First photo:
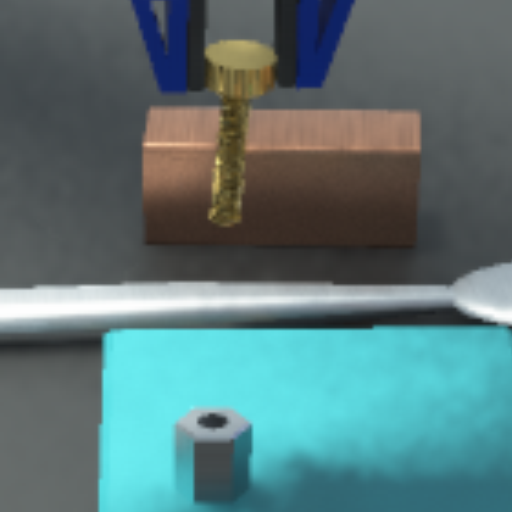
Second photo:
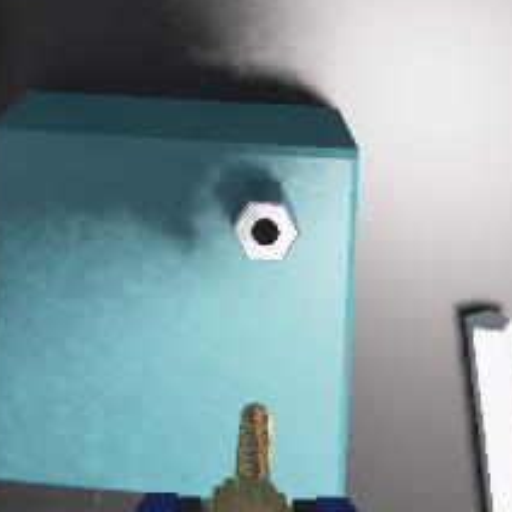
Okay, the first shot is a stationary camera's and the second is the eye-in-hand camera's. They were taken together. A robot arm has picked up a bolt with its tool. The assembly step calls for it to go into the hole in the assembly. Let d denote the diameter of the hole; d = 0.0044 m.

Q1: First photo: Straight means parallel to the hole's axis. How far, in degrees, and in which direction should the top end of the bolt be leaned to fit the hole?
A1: 4° to the left

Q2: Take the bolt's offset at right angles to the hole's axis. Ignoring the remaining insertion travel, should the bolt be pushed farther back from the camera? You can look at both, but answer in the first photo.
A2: No.

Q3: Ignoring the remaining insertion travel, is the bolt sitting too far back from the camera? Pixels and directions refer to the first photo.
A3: Yes.

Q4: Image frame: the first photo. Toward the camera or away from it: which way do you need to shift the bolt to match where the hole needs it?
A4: Toward

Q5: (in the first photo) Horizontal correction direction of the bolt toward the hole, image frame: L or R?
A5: L

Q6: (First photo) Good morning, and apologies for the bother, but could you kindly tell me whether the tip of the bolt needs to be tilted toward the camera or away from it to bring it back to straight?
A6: Toward

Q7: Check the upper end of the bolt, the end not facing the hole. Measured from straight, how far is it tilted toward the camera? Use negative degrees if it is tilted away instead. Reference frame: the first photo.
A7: 3°

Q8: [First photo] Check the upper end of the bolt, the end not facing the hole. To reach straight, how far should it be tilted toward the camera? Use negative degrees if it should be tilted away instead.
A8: -3°
